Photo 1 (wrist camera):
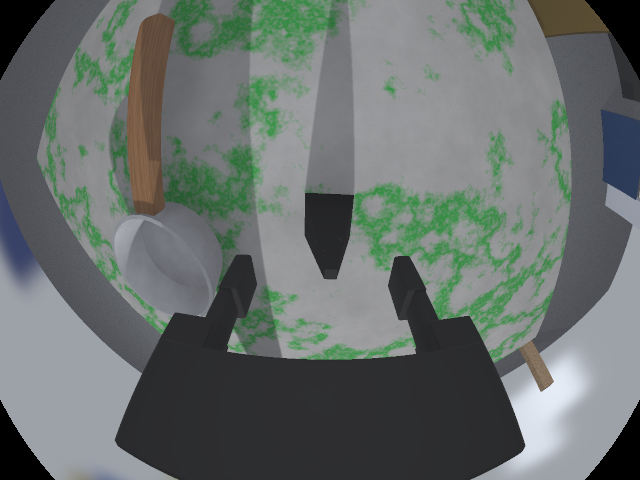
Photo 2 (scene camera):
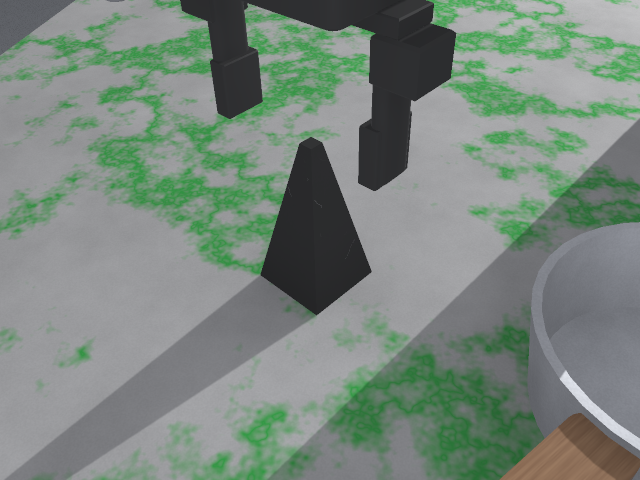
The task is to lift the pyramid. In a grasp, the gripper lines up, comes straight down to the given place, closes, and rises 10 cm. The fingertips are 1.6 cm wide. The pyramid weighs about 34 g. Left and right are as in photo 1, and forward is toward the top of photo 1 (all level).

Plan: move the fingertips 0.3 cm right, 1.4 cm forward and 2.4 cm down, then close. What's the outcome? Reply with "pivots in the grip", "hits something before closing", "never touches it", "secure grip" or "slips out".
never touches it

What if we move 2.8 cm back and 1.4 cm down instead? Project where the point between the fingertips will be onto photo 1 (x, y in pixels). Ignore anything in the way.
(322, 294)

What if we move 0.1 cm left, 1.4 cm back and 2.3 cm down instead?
(320, 266)
